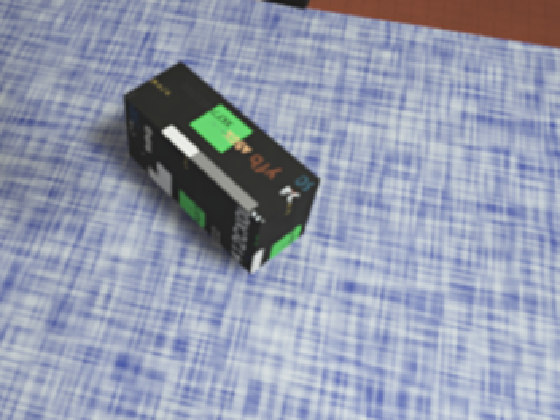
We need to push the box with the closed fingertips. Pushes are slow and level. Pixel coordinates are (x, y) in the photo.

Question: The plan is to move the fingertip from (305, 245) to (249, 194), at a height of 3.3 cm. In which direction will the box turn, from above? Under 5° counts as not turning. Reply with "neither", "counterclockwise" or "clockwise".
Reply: neither
